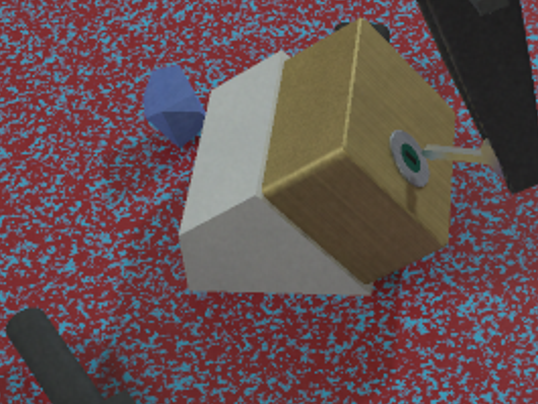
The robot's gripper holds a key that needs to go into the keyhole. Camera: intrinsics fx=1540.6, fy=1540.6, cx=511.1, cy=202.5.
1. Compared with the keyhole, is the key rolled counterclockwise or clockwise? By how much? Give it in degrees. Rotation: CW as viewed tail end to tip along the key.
Can't tell exactly from this view: somewhere between 49° clockwise and 6° counterclockwise. A closer look or another angle would help.
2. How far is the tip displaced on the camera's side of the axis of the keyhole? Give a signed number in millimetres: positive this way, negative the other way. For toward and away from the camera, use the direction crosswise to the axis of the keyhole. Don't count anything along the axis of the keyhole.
0.0
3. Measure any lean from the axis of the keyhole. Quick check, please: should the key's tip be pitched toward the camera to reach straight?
Yes
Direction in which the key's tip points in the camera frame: [-0.79, -0.10, 0.60]
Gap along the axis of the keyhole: 6.3 mm
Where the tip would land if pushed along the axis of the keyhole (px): [411, 158]
